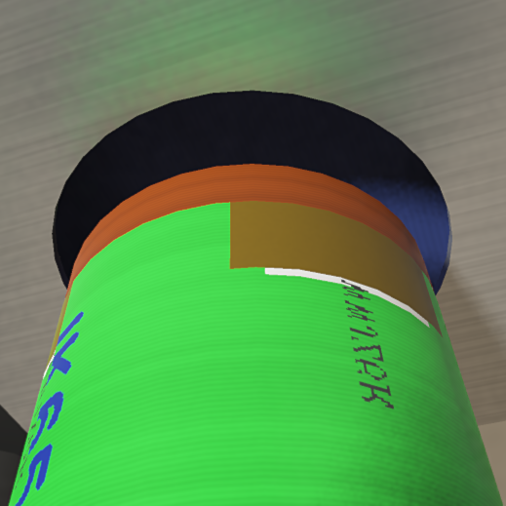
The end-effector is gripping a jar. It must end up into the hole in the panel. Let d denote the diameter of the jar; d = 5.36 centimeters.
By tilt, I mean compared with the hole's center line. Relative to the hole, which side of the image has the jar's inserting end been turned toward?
Left
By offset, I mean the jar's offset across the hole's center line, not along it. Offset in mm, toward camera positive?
-1.5 mm
